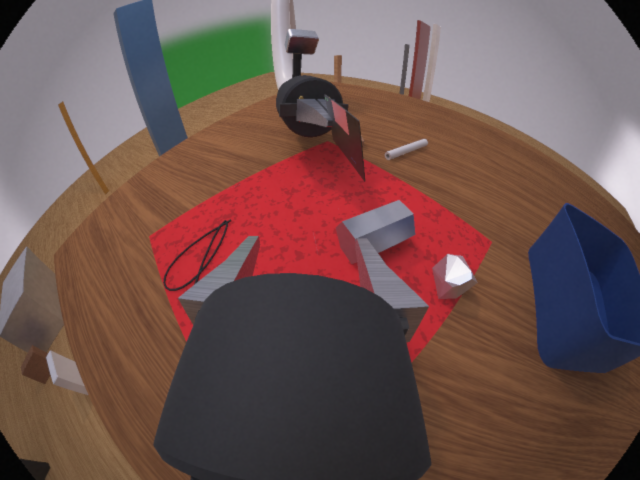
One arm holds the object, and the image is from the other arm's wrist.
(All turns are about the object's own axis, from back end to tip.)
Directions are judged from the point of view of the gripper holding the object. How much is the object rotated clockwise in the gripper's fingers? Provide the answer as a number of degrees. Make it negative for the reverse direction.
+17

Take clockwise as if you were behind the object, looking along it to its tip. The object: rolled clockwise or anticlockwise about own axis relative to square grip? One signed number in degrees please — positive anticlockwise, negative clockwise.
-17

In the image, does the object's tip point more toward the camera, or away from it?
Toward
